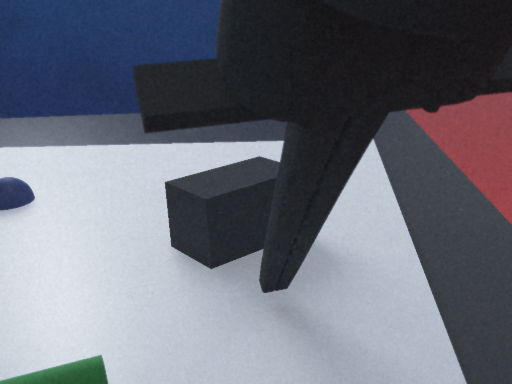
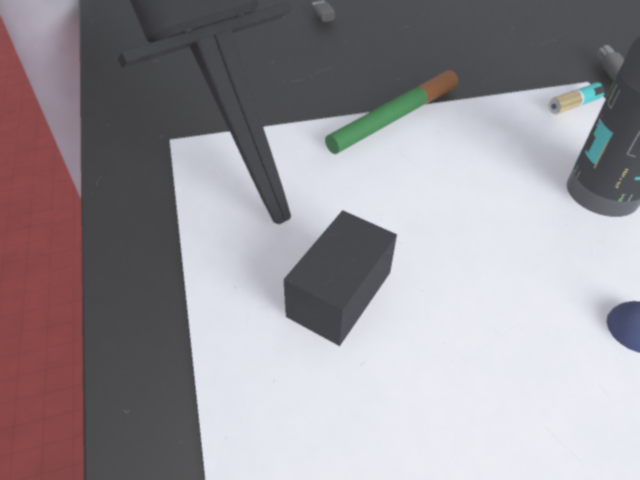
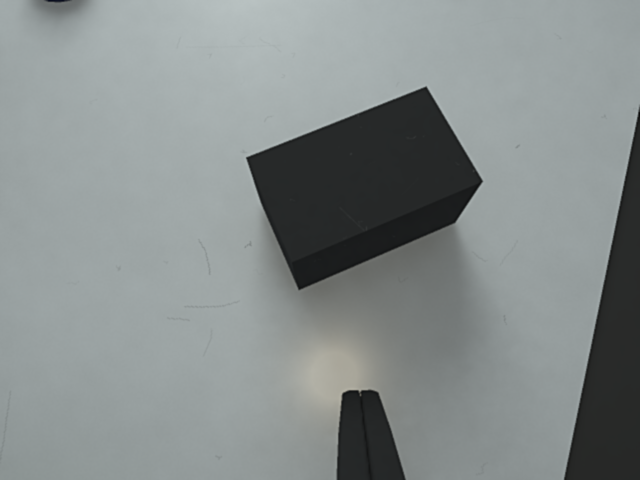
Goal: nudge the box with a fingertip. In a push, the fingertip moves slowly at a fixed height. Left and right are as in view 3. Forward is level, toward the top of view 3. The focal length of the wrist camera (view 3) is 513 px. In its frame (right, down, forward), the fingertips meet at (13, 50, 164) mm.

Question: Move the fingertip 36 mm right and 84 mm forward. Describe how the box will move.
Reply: It slides, and turns counterclockwise by about 30° (seen from above).

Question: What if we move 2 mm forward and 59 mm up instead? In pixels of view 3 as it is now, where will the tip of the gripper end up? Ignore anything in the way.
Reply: (375, 378)
